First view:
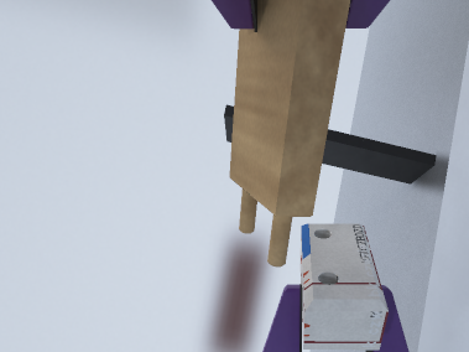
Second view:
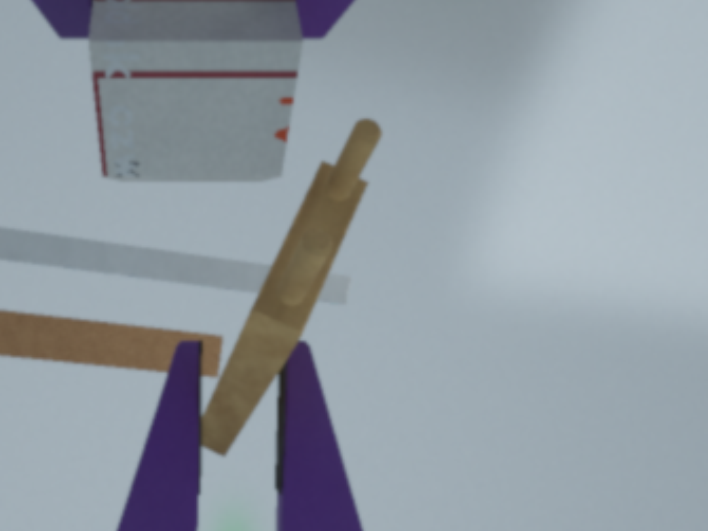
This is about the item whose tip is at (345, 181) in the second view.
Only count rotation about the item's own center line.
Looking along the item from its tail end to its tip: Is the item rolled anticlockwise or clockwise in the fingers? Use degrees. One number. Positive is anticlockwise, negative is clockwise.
24

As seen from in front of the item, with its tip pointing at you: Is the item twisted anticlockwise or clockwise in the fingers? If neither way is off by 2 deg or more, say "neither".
Clockwise

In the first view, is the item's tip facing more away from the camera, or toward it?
Away

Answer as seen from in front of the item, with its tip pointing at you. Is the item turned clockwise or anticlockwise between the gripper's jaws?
Clockwise
